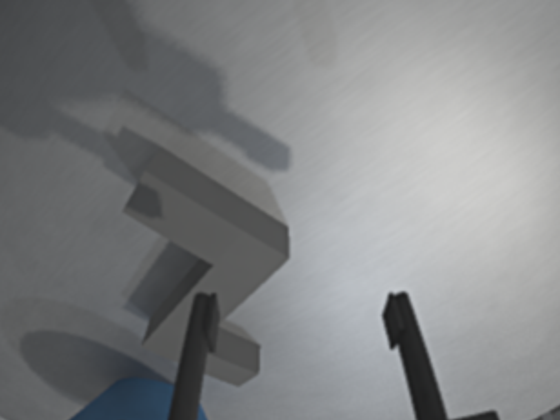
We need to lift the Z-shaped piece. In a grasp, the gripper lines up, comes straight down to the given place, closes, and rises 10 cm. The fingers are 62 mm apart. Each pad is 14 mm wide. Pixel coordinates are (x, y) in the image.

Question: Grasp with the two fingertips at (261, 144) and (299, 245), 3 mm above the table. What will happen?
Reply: A finger catches its edge, and pushes it aside.
